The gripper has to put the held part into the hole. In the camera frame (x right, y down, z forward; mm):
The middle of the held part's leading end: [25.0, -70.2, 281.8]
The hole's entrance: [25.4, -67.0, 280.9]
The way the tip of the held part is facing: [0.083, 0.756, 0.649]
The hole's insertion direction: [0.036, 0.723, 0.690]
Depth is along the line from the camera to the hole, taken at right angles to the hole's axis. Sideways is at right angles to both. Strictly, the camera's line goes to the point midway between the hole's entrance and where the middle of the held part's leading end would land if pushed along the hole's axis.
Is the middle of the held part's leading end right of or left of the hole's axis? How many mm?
1 mm left
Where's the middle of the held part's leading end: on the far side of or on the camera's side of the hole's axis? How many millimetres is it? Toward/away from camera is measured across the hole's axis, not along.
3 mm to the far side
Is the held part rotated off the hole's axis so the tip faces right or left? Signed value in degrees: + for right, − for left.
3
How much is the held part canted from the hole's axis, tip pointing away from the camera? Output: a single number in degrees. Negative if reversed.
-3
